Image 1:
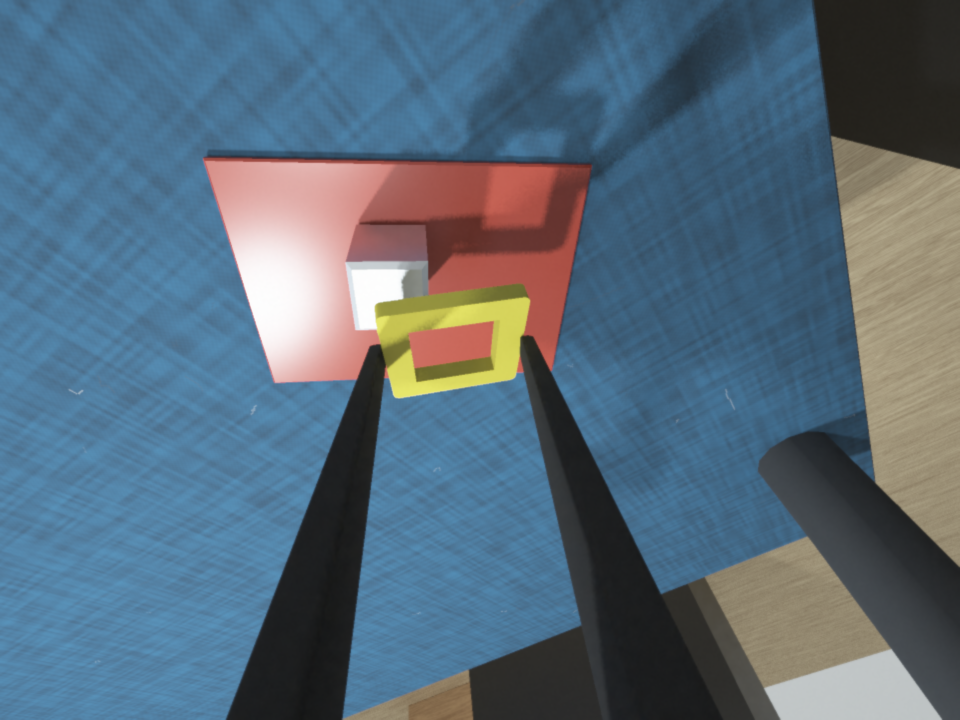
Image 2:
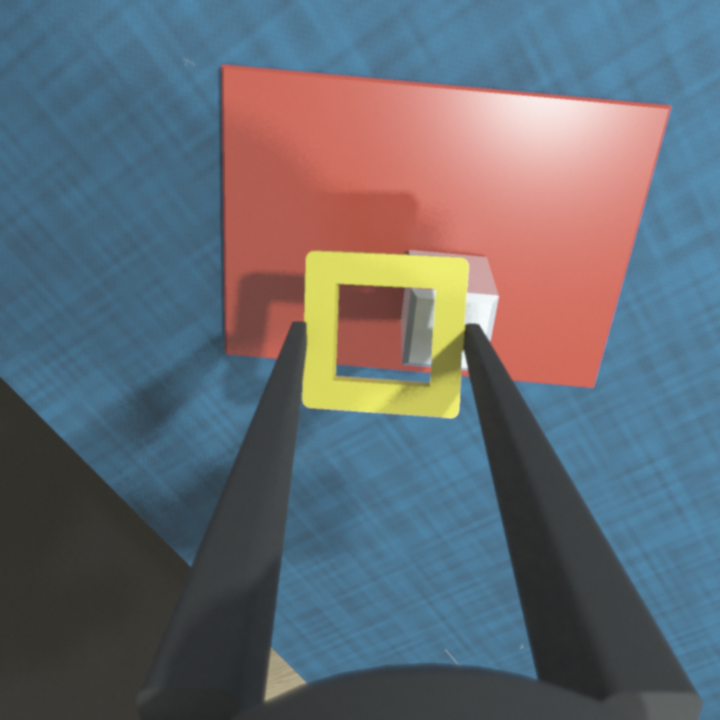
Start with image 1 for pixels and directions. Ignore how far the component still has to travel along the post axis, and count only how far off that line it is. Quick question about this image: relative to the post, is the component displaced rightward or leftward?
It's displaced rightward.
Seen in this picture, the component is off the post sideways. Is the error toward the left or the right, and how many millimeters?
Toward the right, 19.9 mm
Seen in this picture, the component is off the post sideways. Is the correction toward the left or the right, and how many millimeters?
Toward the left, 19.9 mm
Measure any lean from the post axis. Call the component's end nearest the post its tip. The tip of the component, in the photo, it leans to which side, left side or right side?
left
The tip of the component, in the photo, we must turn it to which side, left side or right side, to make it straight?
right
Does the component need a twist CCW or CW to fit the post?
It needs a 3.8° twist CW.
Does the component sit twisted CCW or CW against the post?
It sits twisted 3.8° CCW.
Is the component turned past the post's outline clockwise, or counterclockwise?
counterclockwise
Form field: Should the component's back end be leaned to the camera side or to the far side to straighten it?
The back end should be leaned 17.1° to the camera side.
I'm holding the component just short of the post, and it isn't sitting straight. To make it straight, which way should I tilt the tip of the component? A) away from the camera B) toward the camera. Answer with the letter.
A
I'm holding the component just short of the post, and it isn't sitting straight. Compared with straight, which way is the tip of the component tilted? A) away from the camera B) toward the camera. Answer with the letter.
B
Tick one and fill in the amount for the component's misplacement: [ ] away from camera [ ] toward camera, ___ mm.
Away from camera, 5.9 mm
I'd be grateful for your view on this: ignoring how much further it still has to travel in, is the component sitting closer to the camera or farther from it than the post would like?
farther
